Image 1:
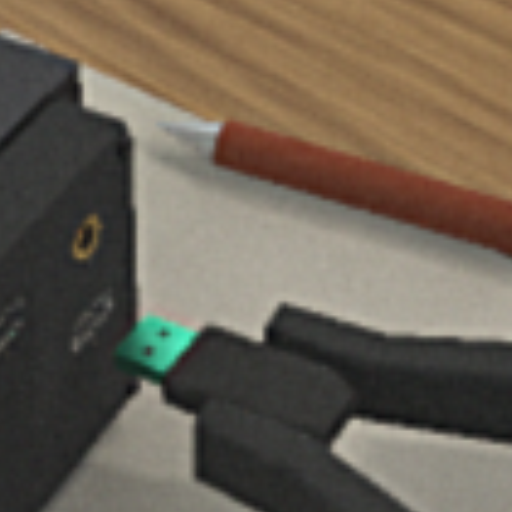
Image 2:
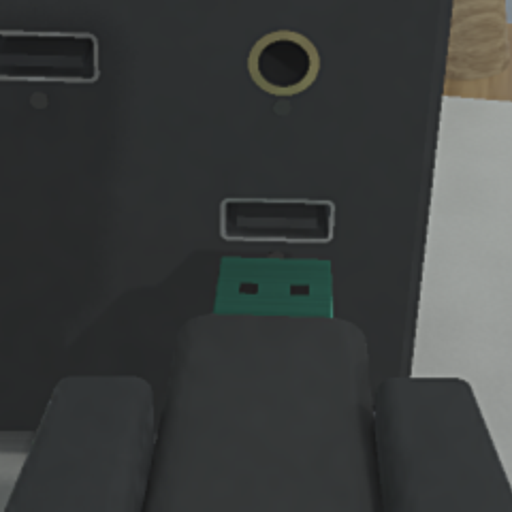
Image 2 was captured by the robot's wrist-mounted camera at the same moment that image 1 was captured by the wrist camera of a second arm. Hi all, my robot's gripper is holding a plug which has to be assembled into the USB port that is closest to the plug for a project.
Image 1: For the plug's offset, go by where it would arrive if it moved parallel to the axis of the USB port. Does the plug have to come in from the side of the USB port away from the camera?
Yes
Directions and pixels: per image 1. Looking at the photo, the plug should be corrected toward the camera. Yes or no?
Yes
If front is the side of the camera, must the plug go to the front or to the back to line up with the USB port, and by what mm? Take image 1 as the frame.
To the front, 1 mm.
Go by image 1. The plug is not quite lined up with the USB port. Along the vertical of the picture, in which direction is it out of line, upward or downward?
Downward
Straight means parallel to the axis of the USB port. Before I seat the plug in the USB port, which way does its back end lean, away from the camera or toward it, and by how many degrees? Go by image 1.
Toward the camera, by 4 degrees.
